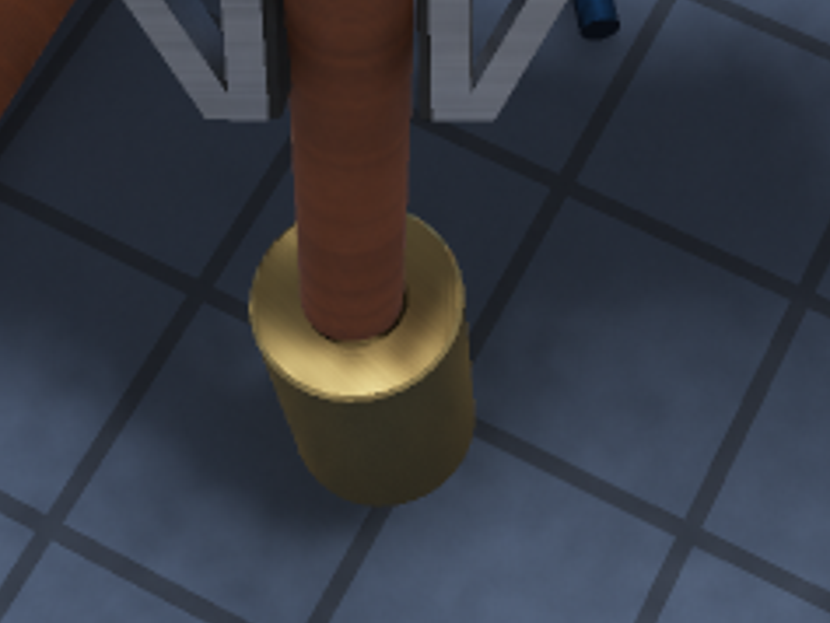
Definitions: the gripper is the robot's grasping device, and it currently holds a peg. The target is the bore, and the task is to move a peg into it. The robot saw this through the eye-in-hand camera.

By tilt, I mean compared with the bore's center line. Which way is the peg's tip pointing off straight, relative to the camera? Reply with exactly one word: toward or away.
toward
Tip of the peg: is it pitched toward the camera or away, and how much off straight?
Toward, 6°
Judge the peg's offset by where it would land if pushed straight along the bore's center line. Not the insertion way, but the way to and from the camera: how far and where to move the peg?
0.9 mm farther from the camera
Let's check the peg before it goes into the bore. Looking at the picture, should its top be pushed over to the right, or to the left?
Left
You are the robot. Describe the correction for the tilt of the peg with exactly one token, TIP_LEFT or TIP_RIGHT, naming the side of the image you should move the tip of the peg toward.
TIP_RIGHT
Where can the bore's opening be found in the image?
(356, 297)
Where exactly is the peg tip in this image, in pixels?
(352, 299)
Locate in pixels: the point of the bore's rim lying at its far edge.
(345, 251)
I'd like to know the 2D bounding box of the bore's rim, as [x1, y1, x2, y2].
[304, 250, 408, 346]
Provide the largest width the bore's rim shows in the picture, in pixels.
105
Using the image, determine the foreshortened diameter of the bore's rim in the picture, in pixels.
96
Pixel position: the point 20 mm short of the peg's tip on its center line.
(351, 166)
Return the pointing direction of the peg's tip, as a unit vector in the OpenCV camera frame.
[-0.09, 0.54, 0.83]
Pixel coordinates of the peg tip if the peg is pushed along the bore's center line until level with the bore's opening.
(354, 309)
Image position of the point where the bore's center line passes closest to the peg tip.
(354, 288)
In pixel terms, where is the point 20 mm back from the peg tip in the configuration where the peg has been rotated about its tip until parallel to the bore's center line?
(327, 198)
